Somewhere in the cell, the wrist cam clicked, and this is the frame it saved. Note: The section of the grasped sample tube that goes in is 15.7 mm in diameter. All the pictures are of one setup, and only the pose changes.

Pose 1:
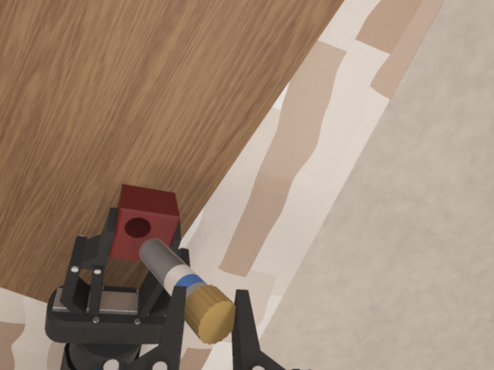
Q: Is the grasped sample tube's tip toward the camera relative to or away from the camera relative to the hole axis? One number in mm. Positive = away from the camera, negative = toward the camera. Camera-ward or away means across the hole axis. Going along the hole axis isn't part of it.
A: -4.0
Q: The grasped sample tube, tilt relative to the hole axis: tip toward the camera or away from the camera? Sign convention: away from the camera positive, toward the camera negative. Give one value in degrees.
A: 12
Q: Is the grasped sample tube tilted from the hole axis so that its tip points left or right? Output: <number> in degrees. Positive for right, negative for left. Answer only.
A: -20
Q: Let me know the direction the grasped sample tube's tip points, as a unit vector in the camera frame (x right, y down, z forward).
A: [-0.55, -0.23, 0.80]

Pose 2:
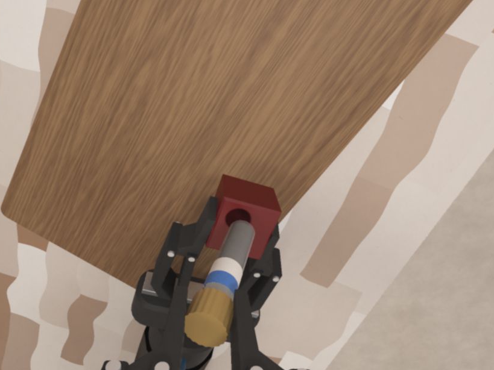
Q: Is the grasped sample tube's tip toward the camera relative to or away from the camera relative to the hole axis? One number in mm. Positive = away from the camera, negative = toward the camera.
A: -1.3
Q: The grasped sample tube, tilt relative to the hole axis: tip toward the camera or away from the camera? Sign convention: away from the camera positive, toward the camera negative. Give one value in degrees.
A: 3
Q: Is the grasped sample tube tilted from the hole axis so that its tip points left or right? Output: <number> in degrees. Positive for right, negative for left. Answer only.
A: 16
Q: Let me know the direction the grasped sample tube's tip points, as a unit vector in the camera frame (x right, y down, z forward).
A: [0.25, -0.41, 0.88]

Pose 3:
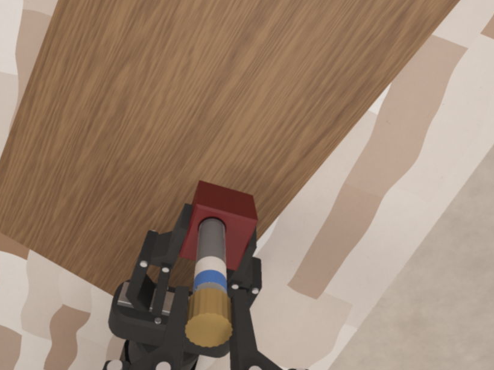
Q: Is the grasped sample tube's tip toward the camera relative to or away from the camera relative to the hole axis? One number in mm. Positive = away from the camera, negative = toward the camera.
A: 0.0
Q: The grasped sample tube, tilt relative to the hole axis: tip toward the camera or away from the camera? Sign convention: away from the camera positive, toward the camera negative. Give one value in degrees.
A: 0
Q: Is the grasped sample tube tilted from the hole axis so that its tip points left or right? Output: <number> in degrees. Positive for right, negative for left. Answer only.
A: 0
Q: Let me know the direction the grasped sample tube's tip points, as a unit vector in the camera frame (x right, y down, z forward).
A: [-0.02, -0.42, 0.91]

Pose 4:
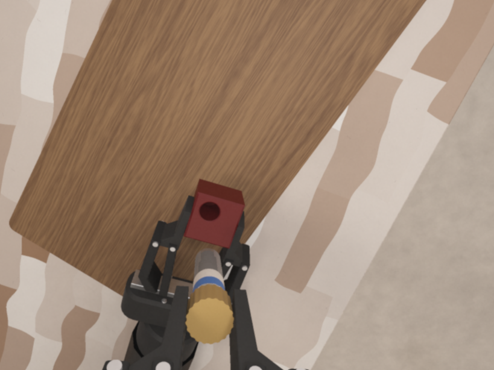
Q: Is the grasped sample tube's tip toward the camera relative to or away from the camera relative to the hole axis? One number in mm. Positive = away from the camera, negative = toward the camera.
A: 6.2
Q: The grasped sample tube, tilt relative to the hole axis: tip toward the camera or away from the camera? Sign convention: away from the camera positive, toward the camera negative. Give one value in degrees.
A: 13
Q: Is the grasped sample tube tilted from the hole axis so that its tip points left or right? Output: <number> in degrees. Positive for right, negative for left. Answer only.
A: -1
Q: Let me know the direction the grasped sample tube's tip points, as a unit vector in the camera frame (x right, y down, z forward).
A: [-0.06, -0.09, 0.99]
